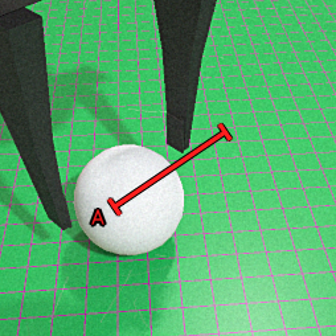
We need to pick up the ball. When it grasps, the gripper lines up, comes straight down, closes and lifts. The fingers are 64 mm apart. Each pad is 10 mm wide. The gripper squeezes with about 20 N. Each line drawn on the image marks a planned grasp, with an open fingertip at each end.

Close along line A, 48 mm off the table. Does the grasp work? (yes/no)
no
